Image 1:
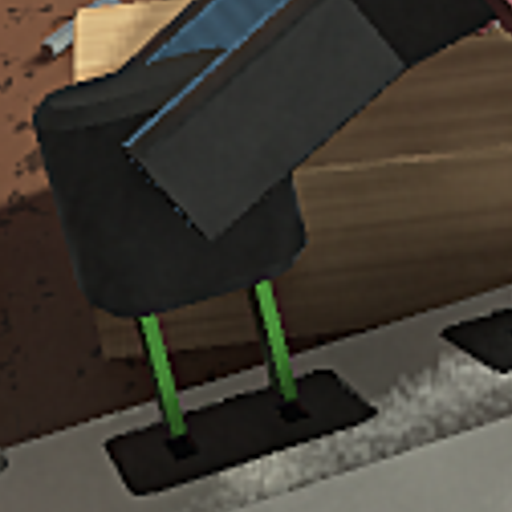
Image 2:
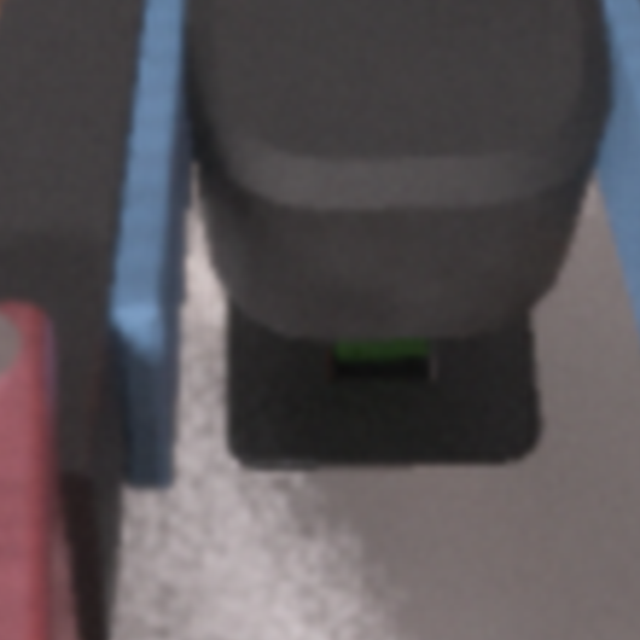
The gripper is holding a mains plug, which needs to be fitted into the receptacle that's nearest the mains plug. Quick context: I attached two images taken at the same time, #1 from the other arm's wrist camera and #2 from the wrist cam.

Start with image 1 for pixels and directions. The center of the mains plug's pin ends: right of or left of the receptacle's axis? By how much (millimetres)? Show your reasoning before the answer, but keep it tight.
Tip at (230, 411), receptacle at (237, 428)
Gap along the axis ≈ 2.1 mm
Pushed straight in, it lands at (235, 429)
Its miss has a component of 2.0 px left
Scale that way ≈ 9.18 px/mm
Offset = 2.0 / 9.18 = 0.2 mm
=> Left, 0.2 mm

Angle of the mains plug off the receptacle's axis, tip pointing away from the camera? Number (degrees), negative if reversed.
0

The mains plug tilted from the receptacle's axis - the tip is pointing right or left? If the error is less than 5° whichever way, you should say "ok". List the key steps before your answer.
Tip at (230, 411)
30 mm back along its center line: (161, 149)
If it were straight, that would be at (159, 149)
The difference has a component of 1.8 px right
At about 9.5 px/mm, that's 1.8 / 9.5 = 0.2 mm
Its rear end leans asin(0.2 / 30) = 0° that way
=> ok

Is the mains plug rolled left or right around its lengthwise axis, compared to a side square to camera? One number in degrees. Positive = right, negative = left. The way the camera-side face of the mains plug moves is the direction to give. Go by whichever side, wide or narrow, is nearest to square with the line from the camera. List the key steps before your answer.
Across its tip, its midline runs from (168, 431) to (291, 392)
Square to the camera, that would run from (167, 428) to (293, 394)
So it's rolled about 9° right
=> 9

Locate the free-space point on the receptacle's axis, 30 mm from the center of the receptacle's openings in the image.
(166, 167)

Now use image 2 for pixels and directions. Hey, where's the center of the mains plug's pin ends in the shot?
(376, 262)

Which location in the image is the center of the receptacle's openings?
(375, 276)

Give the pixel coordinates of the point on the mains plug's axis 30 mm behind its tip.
(390, 59)

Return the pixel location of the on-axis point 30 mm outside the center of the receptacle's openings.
(390, 77)

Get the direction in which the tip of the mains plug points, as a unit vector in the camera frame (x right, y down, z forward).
[0.00, 0.56, 0.83]

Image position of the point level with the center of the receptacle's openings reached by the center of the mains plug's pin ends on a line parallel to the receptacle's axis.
(375, 273)
